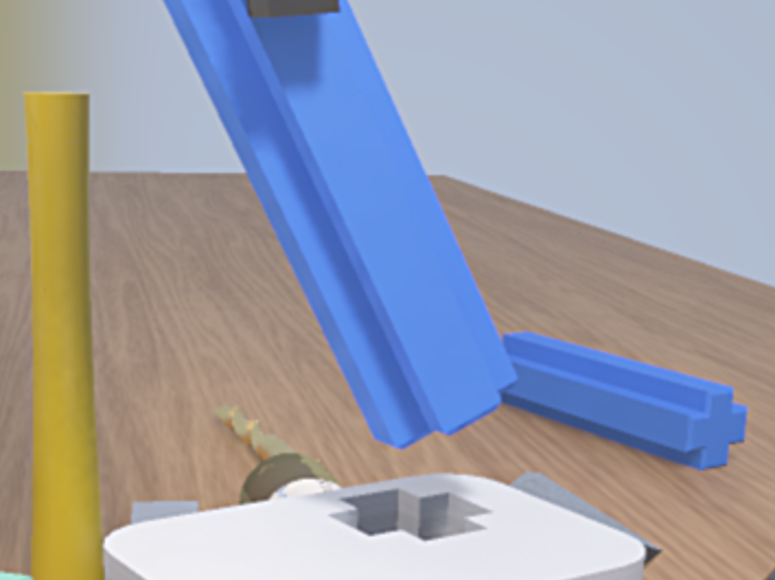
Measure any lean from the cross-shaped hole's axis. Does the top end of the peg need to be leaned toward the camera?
No

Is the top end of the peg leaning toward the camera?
Yes

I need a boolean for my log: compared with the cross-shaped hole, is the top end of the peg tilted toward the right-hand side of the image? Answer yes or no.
no

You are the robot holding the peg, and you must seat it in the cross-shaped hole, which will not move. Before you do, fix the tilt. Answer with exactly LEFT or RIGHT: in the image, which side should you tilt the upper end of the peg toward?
RIGHT

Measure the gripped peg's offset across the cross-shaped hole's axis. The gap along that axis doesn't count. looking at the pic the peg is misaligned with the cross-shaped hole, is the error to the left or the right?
to the right
